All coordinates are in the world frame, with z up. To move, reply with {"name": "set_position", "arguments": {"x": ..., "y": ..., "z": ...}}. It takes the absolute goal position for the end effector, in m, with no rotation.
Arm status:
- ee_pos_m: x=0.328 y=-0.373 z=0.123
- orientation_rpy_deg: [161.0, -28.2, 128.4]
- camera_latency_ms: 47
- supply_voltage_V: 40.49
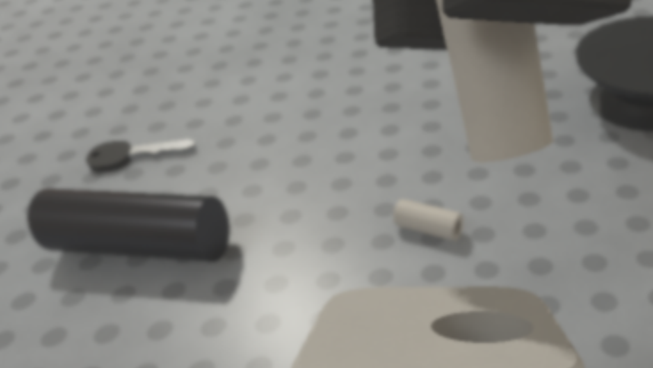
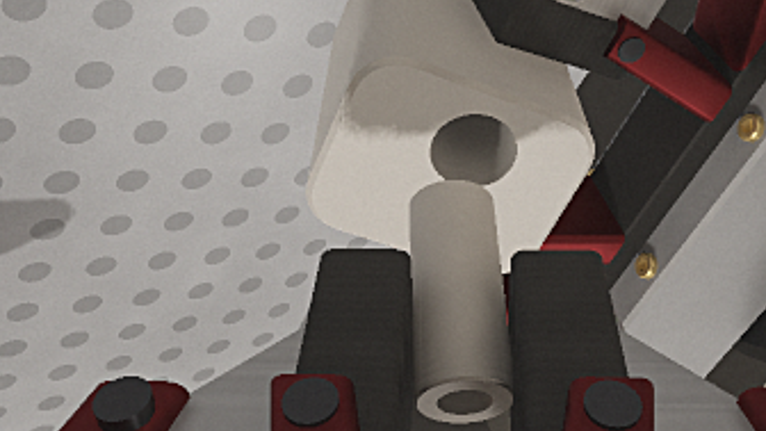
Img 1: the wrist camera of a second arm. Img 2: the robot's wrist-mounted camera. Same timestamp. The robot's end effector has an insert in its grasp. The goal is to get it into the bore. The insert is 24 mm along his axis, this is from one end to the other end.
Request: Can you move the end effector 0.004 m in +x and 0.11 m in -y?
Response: {"name": "set_position", "arguments": {"x": 0.332, "y": -0.483, "z": 0.123}}
